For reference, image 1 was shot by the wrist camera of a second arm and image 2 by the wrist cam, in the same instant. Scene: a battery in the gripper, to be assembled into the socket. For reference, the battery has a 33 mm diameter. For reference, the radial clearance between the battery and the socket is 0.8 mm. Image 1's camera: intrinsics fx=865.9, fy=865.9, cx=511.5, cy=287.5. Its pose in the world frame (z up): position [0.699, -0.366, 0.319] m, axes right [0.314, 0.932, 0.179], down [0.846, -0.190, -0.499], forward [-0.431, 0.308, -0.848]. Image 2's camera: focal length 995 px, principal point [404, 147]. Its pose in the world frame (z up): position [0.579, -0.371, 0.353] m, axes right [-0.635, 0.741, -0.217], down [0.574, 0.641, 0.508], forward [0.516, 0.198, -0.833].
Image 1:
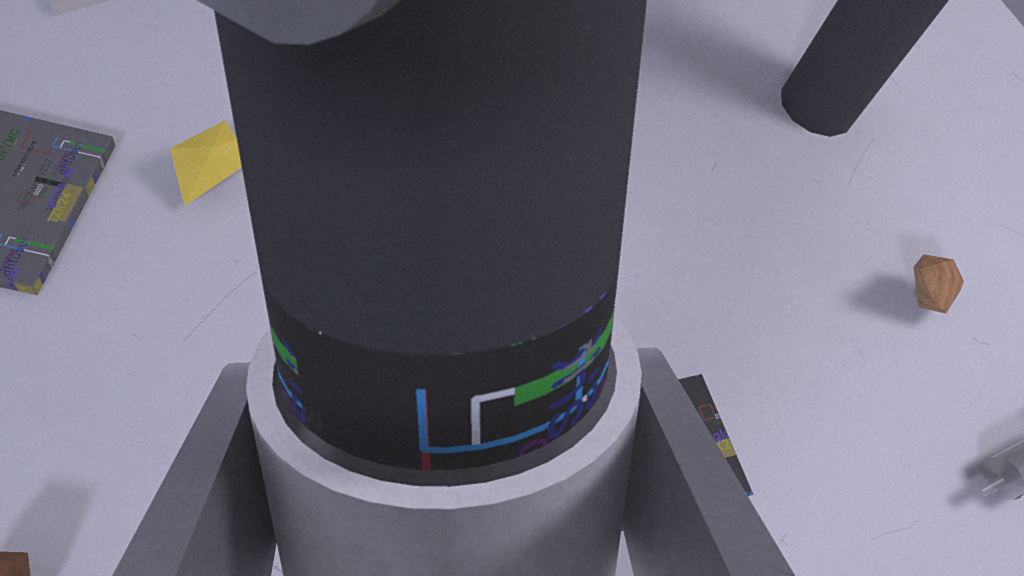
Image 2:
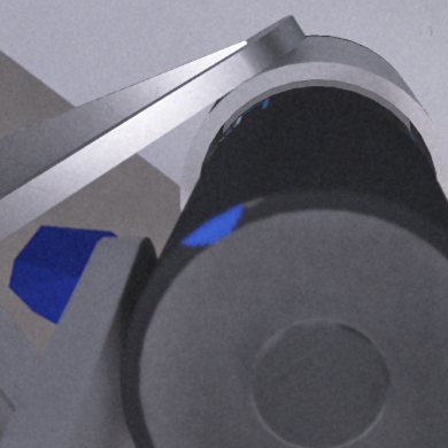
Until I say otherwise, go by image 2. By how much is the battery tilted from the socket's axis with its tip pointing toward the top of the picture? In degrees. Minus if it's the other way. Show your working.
Tip at [318, 199]
50 mm back along its center line: [319, 331]
If it were straight, that would be at [322, 331]
The difference has a component of 0.3 px toward the bottom of the picture
At about 9.99 px/mm, that's 0.3 / 9.99 = 0.0 mm
Its rear end leans asin(0.0 / 50) = 0° that way
=> 0
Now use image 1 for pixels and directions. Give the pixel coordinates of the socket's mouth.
[446, 358]
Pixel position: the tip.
[445, 352]
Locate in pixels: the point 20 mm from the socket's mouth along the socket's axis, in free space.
[441, 183]
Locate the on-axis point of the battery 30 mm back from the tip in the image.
[436, 66]
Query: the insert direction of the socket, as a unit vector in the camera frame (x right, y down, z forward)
[-0.02, 0.83, 0.56]
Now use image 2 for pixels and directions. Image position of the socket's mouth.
[319, 198]
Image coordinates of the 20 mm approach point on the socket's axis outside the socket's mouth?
[320, 238]
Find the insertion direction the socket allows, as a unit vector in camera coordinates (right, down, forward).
[-0.09, -0.20, 0.98]
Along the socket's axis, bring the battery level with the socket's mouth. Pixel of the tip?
[318, 198]
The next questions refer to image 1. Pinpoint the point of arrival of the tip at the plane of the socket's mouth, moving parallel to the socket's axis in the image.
[445, 359]
